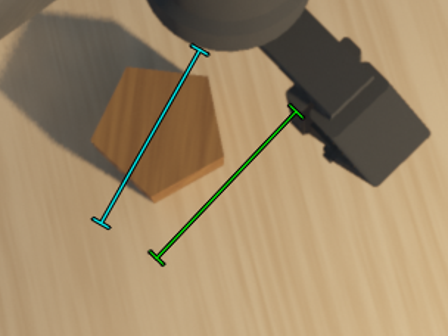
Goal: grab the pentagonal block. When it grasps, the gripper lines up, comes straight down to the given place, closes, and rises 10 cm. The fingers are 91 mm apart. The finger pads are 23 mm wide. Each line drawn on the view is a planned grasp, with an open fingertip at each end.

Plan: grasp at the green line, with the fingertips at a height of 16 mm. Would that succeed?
No.
